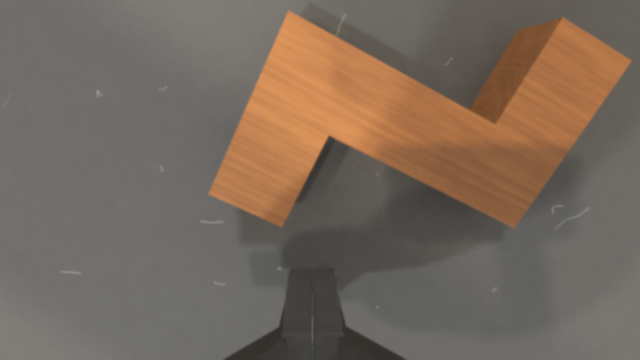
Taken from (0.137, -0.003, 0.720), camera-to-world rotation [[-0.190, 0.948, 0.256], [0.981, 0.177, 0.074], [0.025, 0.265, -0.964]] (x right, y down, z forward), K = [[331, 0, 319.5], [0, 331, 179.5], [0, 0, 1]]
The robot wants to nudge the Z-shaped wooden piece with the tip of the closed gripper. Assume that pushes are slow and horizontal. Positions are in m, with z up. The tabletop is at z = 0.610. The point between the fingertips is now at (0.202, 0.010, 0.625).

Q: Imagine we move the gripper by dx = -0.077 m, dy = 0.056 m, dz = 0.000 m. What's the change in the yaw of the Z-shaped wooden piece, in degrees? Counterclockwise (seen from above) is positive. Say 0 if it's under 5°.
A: 40

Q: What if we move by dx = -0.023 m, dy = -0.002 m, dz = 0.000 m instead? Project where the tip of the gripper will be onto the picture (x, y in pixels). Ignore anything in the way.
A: (319, 232)
